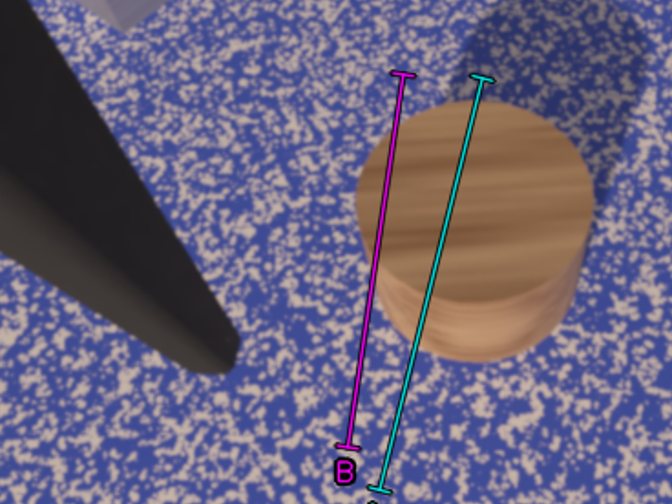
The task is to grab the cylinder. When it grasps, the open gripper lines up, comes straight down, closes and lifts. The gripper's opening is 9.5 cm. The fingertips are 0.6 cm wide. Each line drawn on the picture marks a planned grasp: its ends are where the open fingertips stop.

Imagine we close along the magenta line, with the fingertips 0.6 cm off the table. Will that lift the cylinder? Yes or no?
No
